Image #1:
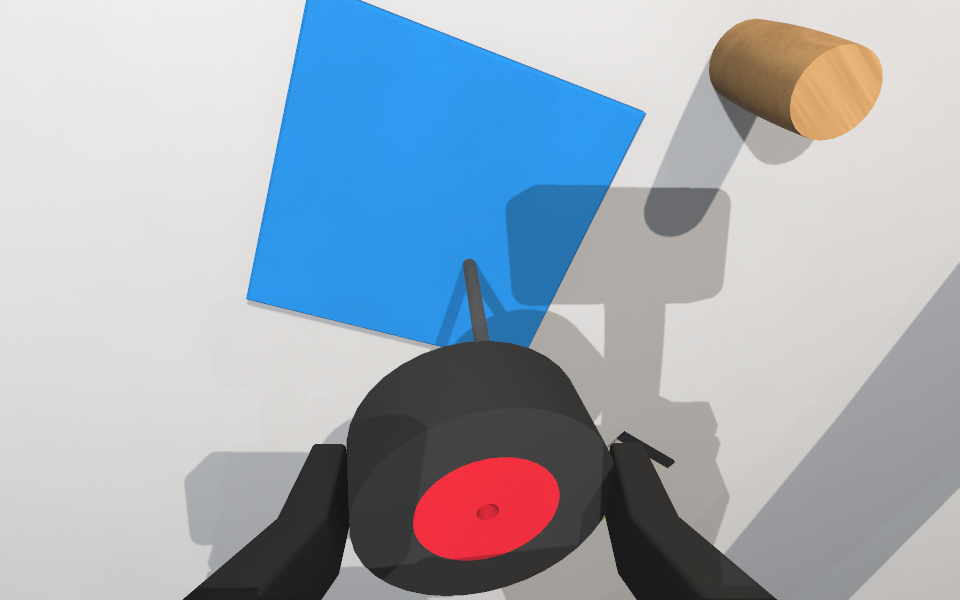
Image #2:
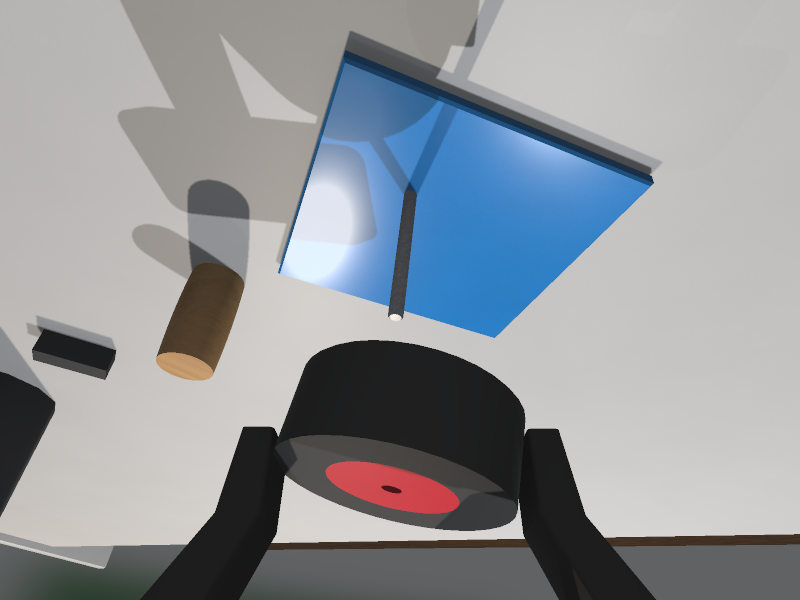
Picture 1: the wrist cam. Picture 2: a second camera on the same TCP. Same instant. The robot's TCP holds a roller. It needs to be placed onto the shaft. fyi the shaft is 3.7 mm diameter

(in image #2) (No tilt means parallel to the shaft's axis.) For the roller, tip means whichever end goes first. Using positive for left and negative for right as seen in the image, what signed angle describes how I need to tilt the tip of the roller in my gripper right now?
7°
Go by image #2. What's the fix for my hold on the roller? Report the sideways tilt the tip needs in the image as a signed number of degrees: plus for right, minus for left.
-7°
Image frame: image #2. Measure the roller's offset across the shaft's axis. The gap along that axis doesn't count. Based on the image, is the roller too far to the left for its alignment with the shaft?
No
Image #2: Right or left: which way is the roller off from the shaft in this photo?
It's off to the right.
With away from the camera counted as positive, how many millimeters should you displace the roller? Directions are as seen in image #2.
3.0 mm
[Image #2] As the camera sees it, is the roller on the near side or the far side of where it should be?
the near side
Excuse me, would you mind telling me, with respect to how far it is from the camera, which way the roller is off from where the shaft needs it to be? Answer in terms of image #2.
Too near the camera
